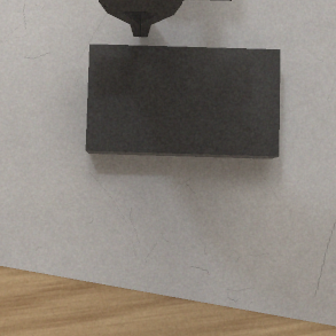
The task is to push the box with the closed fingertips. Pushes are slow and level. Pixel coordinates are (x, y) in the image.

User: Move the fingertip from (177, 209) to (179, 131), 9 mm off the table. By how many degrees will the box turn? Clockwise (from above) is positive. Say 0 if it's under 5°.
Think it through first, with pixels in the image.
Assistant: In the image, it goes mostly up.
The center of mass is at (182, 102).
The push's line passes through the center of mass.
Pushing up, through the center of mass, slides it with almost no turn.
Answer: 0
